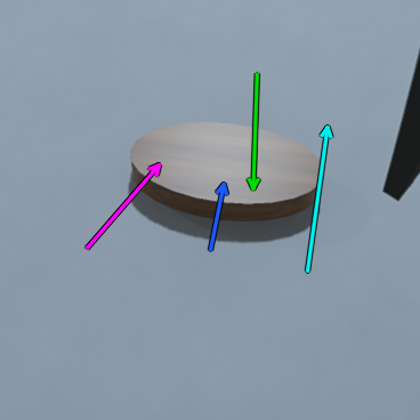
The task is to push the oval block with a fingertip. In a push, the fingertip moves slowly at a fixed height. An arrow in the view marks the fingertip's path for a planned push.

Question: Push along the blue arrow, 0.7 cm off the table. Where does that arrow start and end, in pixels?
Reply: From [210, 249] to [223, 184]

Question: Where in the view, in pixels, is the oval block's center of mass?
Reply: [226, 171]

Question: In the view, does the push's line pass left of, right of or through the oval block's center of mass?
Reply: Through it

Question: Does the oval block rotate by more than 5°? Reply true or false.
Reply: false
